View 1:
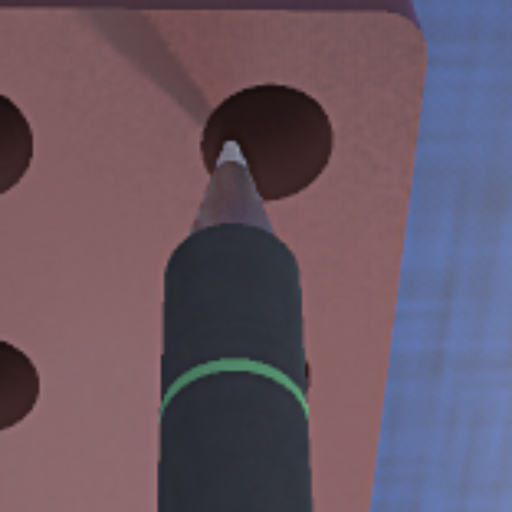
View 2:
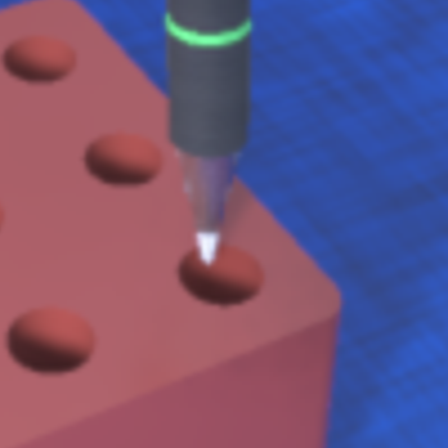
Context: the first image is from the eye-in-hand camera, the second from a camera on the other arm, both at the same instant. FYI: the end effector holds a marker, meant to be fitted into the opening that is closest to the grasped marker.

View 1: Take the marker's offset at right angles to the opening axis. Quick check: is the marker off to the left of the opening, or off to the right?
It's off to the left.
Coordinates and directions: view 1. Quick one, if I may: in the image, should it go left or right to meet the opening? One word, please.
right
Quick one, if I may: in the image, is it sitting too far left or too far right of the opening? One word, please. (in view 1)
left
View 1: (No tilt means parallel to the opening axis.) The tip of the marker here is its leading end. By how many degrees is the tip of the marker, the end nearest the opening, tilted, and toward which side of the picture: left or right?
5° to the right
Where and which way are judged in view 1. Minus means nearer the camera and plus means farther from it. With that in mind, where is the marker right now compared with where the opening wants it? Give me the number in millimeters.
-1 mm
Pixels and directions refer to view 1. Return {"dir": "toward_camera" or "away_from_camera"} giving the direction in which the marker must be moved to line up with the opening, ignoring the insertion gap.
{"dir": "away_from_camera"}
